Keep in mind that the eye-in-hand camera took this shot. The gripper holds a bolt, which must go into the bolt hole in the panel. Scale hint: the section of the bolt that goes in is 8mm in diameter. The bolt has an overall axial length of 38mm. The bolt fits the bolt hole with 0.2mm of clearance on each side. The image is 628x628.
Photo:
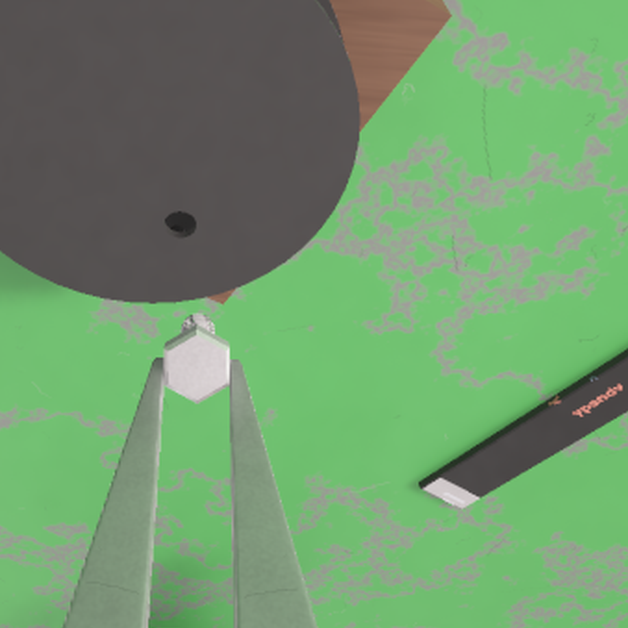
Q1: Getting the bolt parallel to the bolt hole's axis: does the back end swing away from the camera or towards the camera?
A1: Away

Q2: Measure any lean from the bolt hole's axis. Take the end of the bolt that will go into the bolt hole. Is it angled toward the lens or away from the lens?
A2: Away from the lens

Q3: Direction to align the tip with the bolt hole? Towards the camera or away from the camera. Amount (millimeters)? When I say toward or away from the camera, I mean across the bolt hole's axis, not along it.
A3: 9.1 mm towards

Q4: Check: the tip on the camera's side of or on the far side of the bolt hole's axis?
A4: Far side
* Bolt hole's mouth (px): (180, 224)
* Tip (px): (197, 329)
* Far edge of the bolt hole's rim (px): (179, 237)
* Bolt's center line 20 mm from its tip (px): (197, 347)
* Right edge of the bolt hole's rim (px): (196, 225)
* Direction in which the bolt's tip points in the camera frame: [0.03, -0.11, 0.99]
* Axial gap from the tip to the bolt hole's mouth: 28.7 mm
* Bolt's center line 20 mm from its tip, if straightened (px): (196, 394)
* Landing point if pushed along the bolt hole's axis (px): (199, 253)
